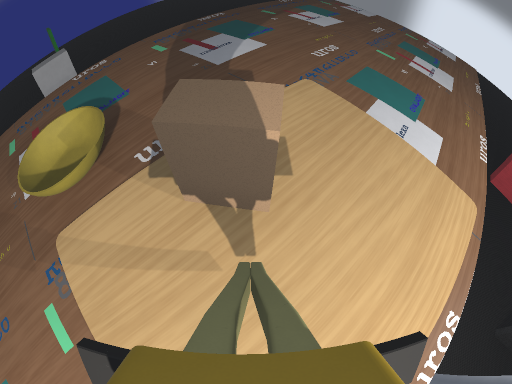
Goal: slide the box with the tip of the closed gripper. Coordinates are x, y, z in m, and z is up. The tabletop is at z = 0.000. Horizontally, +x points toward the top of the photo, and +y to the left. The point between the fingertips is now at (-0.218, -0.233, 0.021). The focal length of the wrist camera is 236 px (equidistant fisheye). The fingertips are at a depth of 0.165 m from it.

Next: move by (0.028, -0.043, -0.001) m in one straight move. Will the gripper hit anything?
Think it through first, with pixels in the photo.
Path of the gripper's tip: (250, 270) to (305, 236)
Height above the table: 0.021 m to 0.020 m
Nothing is in the way.
Answer: No.

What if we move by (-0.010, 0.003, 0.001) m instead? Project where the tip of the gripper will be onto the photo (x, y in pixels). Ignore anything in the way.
(245, 284)

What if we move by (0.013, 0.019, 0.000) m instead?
(225, 253)
